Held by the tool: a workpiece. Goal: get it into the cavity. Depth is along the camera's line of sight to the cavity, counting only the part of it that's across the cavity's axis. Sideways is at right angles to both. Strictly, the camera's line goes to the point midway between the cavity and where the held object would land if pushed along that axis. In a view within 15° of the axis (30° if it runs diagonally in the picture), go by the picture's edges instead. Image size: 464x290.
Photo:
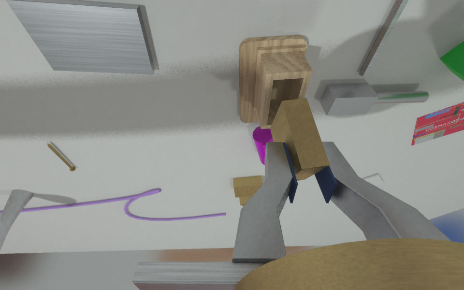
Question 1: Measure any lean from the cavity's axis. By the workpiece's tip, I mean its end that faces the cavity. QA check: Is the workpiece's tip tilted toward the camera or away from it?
The tip is tilted 17° toward the camera.
